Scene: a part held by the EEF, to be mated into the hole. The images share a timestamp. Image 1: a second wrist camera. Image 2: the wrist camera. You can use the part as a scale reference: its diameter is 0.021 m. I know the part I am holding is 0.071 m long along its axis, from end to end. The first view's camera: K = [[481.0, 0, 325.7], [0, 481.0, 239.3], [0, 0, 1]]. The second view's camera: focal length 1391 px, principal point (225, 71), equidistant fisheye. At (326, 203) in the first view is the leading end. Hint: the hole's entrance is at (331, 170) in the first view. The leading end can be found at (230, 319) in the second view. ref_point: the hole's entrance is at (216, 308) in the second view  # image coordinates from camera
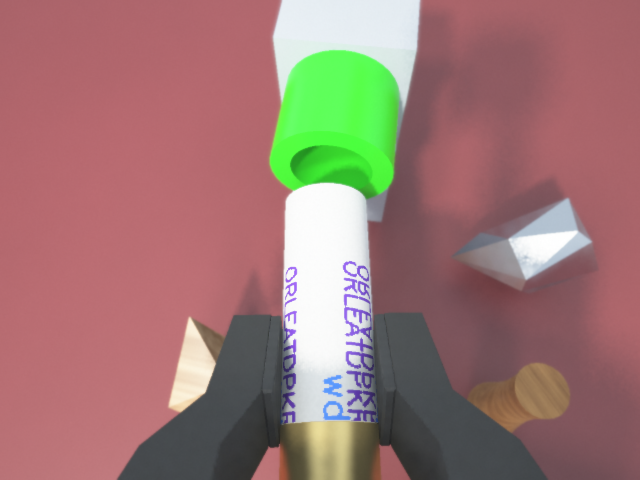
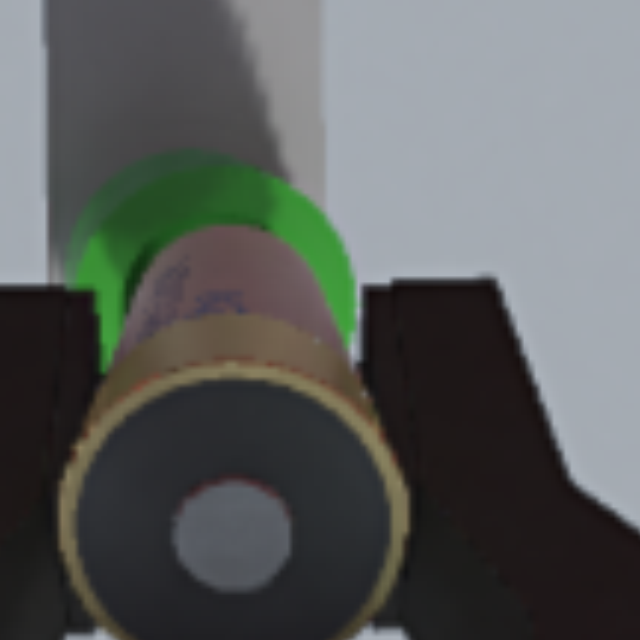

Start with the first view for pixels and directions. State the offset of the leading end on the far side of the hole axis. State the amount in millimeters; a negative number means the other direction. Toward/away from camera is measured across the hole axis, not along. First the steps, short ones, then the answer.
The first view: leading end at (326, 203), hole at (331, 170)
The second view: leading end at (230, 319), hole at (216, 308)
Let g be the gap along the axis, d the offset away from the first view's camera, and s the offset to the right in the first view
s ≈ -0.1 mm
In the first view it looks 8.5 mm out along the axis: 0.83 g + 0.56 d = 8.5
In the second view it looks 1.8 mm out along the axis: 0.23 g - 0.75 d - 0.62 s = 1.8
Solving: g = 9.8 mm, d = 0.7 mm
So: 0.7
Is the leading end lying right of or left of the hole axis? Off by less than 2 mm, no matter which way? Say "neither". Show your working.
Leading end at (326, 203), hole at (331, 170)
Gap along the axis ≈ 9.8 mm
Pushed straight in, it lands at (330, 172)
Its miss has a component of 0.3 px left
Scale that way ≈ 3.7 px/mm
Offset = 0.3 / 3.7 = 0.1 mm
So: neither
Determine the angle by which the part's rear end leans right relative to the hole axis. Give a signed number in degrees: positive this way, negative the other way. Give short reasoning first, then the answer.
Leading end at (326, 203)
50 mm back along its center line: (329, 403)
If it were straight, that would be at (296, 401)
The difference has a component of 32.6 px right
At about 4.59 px/mm, that's 32.6 / 4.59 = 7.1 mm
Its rear end leans asin(7.1 / 50) = 8° that way, so its leading end points left
So: 8
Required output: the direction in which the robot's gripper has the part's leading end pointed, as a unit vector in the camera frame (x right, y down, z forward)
[-0.01, -0.91, 0.42]
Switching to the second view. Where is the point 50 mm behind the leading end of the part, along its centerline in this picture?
(231, 441)
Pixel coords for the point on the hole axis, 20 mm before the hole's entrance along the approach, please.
(243, 344)
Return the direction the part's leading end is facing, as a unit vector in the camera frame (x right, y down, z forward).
[0.00, 0.00, 1.00]
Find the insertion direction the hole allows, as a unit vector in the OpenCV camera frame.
[-0.14, -0.02, 0.99]
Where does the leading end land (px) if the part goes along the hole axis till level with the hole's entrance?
(217, 303)
